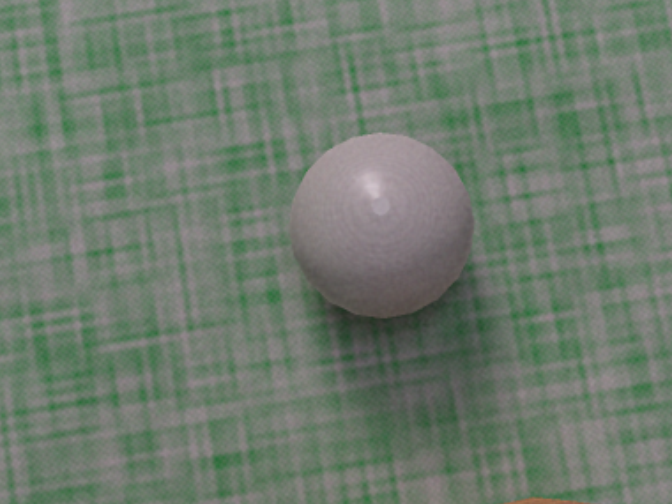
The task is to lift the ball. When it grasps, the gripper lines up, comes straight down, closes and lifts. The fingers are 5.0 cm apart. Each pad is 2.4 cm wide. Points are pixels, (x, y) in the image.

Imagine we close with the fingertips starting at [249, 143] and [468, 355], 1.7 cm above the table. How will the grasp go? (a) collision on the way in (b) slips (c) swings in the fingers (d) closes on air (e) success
e
